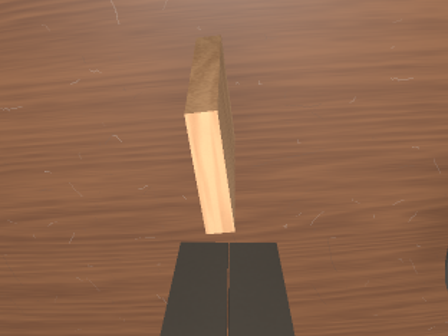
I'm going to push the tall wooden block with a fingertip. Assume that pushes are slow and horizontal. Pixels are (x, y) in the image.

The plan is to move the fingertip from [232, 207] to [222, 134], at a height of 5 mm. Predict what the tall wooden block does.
It slides along with almost no turn.
